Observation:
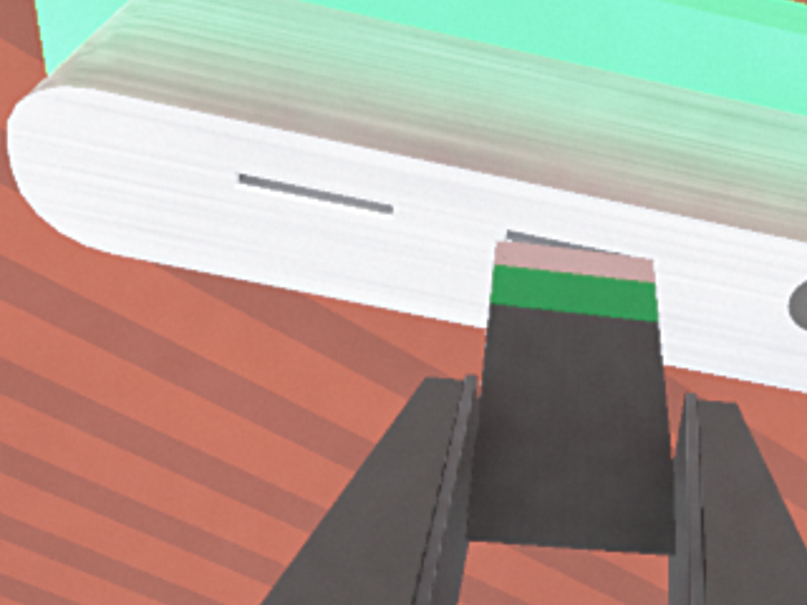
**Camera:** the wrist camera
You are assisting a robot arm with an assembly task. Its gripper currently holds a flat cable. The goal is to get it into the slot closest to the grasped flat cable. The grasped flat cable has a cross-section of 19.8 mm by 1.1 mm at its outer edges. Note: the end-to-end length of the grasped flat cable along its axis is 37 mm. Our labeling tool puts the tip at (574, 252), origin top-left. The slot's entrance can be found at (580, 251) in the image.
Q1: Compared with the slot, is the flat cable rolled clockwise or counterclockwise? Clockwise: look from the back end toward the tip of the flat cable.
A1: counterclockwise
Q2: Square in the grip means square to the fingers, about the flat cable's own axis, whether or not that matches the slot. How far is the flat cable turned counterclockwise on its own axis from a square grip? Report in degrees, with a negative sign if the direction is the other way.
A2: -8
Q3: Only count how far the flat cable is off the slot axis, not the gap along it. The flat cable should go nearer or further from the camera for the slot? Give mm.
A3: Further, 7.7 mm.
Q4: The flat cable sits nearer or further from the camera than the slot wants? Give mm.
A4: Nearer, 7.7 mm.
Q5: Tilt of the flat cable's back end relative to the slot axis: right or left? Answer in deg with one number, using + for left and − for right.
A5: -5
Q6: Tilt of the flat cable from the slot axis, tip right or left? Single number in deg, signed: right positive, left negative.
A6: -5
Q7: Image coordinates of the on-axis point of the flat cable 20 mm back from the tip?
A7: (574, 388)
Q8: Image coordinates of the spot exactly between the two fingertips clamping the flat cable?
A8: (577, 435)
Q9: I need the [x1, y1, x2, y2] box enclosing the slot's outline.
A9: [504, 230, 655, 272]
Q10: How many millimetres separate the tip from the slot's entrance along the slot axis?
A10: 8.5 mm
